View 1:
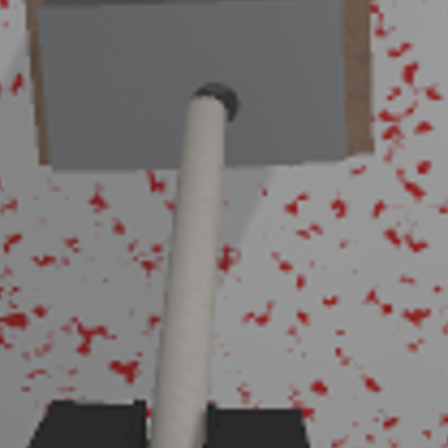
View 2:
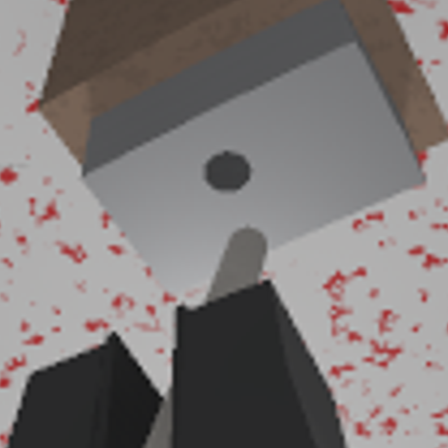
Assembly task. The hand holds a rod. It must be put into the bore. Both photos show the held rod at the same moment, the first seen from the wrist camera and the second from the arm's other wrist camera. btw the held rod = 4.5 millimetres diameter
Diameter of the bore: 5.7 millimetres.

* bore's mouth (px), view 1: [215, 105]
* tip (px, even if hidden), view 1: [205, 110]
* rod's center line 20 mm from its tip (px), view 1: [194, 240]
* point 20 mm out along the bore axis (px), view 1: [209, 163]
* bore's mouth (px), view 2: [227, 172]
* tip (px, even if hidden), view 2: [248, 245]
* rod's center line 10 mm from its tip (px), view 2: [239, 271]
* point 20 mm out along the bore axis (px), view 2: [233, 267]
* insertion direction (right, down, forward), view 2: [0.02, -0.72, 0.69]
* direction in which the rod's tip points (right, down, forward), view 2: [0.17, -0.46, 0.87]
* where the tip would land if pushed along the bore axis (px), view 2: [243, 190]
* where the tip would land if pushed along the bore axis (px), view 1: [209, 79]
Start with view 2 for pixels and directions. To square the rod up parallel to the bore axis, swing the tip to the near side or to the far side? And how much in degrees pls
near side, 19°
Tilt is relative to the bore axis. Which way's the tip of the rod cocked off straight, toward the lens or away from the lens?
Away
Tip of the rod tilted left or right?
Right
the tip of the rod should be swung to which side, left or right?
left
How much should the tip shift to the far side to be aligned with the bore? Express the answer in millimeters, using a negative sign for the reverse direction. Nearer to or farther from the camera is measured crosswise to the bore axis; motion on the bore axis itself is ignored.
-2.7
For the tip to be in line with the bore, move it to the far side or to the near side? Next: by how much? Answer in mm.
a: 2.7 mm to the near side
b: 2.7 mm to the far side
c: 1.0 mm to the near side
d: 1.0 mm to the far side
a
